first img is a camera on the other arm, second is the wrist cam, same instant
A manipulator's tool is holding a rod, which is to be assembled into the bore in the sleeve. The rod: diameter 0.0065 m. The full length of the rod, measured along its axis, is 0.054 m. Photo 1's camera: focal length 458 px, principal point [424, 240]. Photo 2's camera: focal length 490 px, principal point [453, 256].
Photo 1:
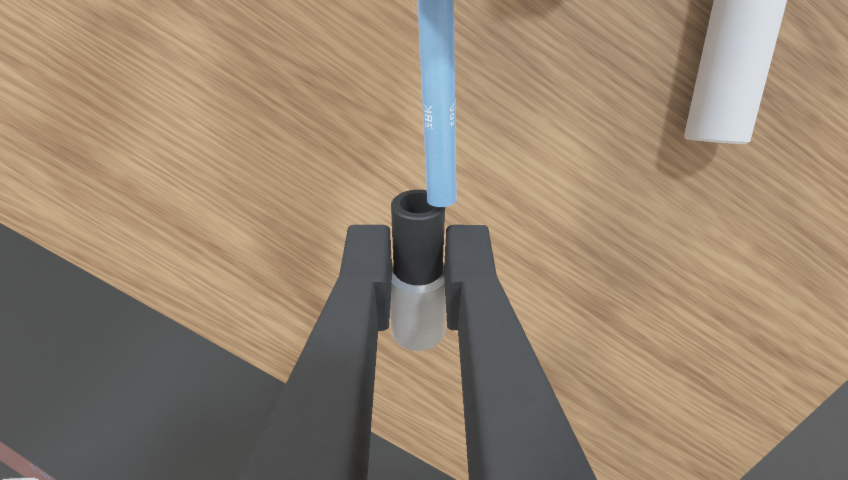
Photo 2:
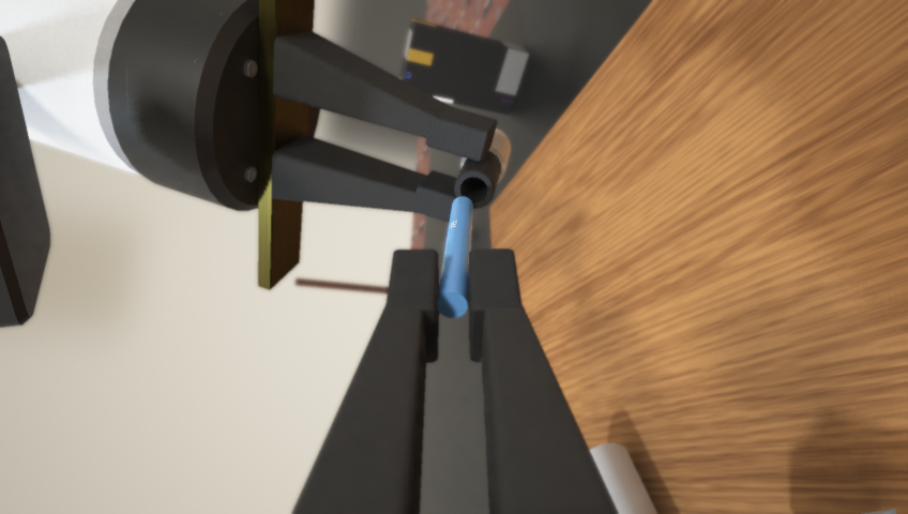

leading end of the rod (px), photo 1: [441, 200]
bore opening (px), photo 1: [418, 202]
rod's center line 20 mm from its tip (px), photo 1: [439, 109]
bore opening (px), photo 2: [473, 190]
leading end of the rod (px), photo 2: [462, 206]
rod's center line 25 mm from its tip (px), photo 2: [458, 243]
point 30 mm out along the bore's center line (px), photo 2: [456, 235]
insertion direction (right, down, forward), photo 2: [0.18, -0.49, 0.85]
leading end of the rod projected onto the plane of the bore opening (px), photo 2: [463, 203]
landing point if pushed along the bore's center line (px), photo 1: [441, 207]
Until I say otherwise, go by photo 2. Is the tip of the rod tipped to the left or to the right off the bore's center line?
left
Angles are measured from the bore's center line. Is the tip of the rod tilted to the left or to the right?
The tip is tilted to the left.
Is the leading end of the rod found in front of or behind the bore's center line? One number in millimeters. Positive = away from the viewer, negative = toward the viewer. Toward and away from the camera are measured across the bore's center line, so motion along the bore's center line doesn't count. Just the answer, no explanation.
5.4
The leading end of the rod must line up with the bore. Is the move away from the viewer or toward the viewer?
toward
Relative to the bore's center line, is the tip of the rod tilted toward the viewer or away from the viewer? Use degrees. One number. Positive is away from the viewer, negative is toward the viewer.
4
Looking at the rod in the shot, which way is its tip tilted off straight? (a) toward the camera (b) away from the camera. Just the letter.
b
